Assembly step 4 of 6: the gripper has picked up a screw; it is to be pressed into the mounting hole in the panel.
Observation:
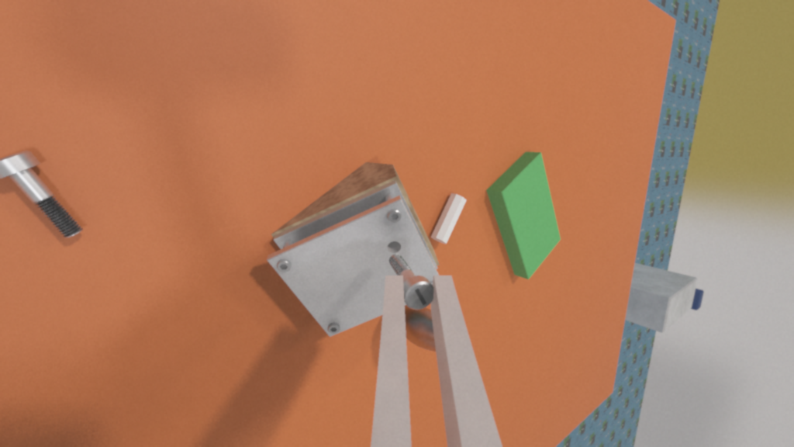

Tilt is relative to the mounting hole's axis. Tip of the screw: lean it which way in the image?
Right

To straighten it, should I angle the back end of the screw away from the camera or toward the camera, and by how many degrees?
Away from the camera, 6 degrees

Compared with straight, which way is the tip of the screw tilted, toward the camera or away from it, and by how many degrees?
Away from the camera, 6°

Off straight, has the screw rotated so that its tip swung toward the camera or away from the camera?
Away from the camera

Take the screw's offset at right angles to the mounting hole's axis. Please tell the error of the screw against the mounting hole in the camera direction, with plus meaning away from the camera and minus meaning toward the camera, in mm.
-1.1 mm

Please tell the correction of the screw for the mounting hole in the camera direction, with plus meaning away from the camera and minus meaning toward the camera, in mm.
+1.1 mm

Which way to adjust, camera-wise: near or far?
Far.
